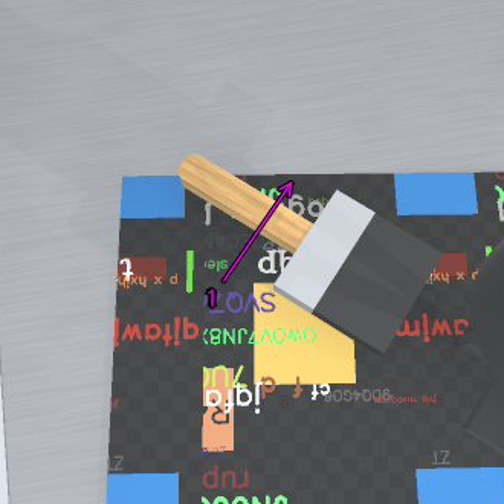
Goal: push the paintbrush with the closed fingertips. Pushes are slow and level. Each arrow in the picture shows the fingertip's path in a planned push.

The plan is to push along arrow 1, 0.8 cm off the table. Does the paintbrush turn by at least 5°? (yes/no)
yes

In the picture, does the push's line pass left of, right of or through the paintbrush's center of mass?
Left of it

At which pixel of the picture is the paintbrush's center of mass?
[321, 250]

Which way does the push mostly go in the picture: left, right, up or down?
up

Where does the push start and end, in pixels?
From [223, 281] to [291, 183]
